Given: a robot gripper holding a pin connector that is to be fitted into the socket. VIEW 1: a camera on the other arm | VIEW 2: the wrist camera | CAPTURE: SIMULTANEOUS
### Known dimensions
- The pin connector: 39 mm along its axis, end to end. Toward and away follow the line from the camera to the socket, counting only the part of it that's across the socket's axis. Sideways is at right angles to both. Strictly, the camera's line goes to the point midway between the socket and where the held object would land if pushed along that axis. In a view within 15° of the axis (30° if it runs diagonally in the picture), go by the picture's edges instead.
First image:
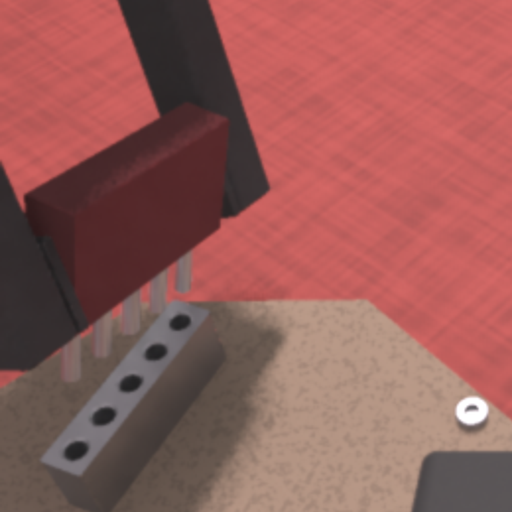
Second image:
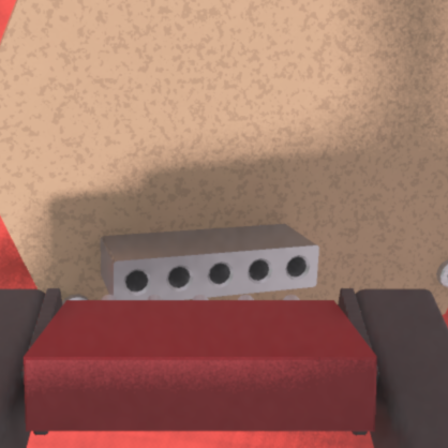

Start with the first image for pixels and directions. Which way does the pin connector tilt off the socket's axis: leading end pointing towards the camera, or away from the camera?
Towards

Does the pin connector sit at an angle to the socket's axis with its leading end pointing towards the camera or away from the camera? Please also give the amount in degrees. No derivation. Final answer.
3.7° towards

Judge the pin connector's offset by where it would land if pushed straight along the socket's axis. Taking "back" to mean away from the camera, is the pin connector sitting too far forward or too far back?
too far back

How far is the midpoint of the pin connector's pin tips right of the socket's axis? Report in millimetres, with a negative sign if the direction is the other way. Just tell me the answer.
4

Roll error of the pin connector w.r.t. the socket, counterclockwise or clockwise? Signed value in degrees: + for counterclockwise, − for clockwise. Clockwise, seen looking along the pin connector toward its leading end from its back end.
0.3

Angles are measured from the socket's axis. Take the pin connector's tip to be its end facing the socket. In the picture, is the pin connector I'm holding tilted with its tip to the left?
Yes

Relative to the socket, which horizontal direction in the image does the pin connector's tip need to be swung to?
Right
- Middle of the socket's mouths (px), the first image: [129, 381]
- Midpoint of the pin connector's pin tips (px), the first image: [130, 329]
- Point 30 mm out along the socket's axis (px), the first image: [77, 277]
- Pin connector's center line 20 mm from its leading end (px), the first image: [132, 243]
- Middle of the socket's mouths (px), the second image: [220, 274]
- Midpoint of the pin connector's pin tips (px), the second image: [200, 303]
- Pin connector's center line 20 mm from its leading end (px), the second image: [200, 341]
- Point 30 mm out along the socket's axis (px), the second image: [287, 348]
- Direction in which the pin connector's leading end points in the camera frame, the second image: [0.00, -0.10, 1.00]
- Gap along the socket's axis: 8 mm
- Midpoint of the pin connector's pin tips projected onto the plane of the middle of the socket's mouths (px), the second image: [188, 287]
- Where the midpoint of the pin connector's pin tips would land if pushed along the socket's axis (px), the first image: [141, 354]
